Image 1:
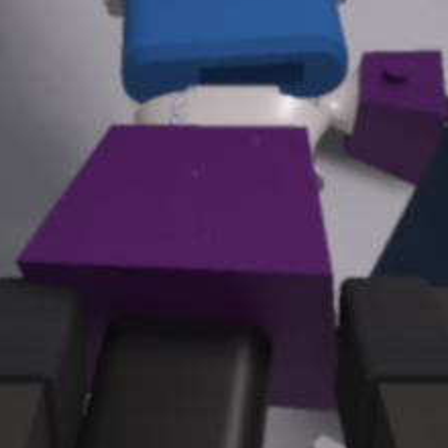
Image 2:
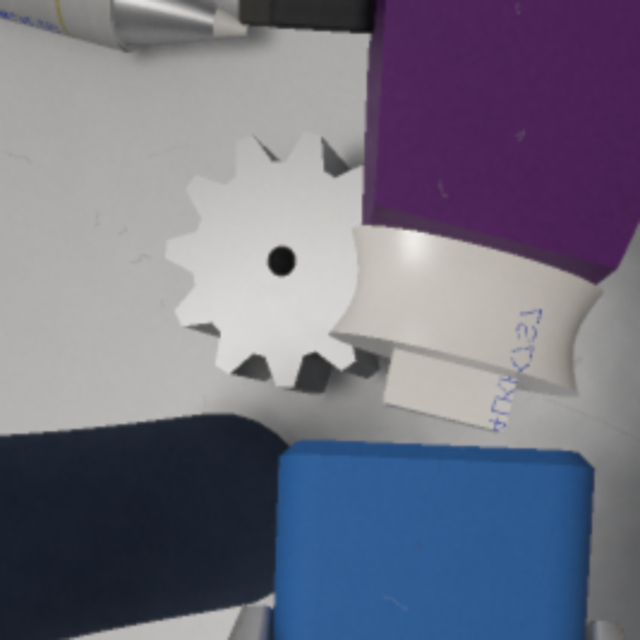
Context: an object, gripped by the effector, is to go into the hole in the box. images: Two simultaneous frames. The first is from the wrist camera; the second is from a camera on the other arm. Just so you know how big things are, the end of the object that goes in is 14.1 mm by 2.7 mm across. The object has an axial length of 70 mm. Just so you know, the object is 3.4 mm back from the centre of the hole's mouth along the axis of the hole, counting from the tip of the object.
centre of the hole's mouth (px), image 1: [251, 75]
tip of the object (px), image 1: [234, 93]
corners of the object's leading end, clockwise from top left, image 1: [189, 86], [277, 87], [278, 99], [192, 98]
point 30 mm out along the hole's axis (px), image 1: [268, 232]
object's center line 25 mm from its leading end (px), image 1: [210, 223]
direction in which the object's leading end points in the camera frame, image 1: [0.14, -0.71, 0.69]
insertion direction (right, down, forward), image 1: [-0.04, -0.71, 0.70]
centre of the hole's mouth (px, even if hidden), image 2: [415, 447]
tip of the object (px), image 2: [442, 418]
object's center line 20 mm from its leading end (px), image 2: [483, 241]
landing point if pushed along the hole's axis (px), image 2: [440, 448]
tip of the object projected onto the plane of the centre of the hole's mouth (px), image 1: [232, 77]

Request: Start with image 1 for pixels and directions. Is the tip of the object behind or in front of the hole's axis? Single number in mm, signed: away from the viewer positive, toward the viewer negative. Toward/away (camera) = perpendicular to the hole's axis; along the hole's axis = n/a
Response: 0.0

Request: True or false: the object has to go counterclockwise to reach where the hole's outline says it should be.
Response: False.

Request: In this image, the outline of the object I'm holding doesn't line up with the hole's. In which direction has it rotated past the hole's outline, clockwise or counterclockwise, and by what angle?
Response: Counterclockwise, 5°.

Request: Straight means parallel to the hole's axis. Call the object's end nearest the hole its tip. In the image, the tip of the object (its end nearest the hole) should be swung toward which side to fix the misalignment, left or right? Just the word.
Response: left

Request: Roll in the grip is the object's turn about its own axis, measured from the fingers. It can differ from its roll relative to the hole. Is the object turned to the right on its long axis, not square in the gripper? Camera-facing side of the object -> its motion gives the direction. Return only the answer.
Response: no

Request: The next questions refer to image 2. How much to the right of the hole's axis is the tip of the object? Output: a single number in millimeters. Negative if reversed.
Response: 2.9
